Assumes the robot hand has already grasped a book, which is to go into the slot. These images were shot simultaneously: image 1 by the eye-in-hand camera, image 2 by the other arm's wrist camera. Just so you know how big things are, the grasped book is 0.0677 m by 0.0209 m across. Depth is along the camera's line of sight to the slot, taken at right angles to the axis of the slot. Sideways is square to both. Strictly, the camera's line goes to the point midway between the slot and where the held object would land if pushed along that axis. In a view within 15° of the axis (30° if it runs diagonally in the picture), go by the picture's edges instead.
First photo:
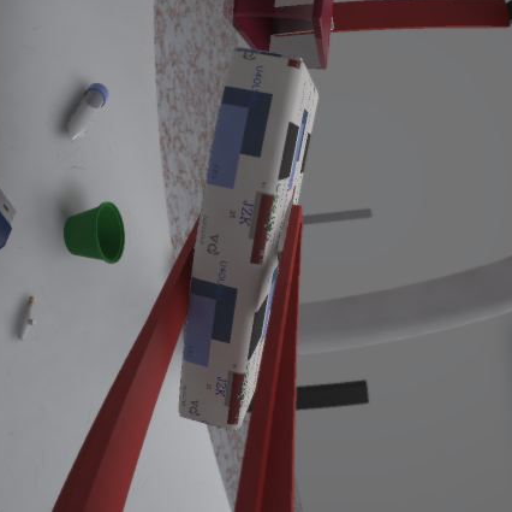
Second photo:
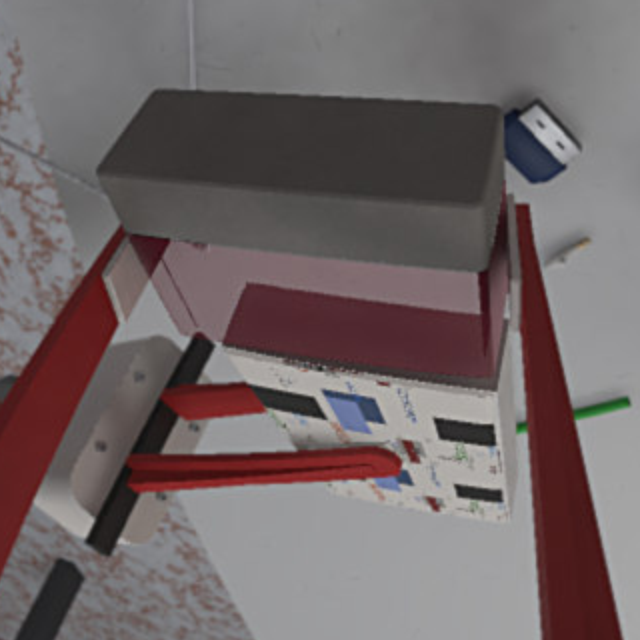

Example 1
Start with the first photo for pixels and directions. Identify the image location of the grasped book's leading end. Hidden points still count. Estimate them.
(284, 73)
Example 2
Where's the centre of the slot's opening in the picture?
(285, 47)
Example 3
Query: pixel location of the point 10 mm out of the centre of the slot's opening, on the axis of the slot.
(282, 75)
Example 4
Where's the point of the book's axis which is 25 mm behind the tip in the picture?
(269, 145)
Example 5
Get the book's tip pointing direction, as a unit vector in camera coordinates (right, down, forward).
[0.20, -0.98, -0.06]
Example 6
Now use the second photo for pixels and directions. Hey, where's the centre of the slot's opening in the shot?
(340, 311)
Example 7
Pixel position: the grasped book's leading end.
(359, 335)
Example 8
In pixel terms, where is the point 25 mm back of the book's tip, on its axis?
(377, 381)
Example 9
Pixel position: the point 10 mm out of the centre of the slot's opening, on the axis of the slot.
(348, 336)
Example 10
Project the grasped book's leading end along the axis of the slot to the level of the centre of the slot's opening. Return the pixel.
(352, 312)
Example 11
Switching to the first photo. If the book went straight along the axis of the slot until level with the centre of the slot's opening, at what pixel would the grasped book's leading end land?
(286, 49)
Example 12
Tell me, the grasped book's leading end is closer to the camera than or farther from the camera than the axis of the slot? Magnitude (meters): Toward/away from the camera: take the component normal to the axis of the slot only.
0.0030 m farther
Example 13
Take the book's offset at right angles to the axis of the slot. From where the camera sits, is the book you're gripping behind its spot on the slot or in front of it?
Behind
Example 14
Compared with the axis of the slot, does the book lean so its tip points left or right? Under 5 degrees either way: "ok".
right
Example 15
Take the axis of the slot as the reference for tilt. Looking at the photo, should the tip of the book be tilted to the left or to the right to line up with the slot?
To the left.
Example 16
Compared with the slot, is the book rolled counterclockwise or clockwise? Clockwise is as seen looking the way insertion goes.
counterclockwise
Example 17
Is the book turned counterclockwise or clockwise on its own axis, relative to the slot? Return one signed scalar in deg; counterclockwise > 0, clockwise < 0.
2
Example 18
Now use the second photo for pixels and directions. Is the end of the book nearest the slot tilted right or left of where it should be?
left
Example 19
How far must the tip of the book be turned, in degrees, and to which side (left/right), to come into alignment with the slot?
3 degrees, right
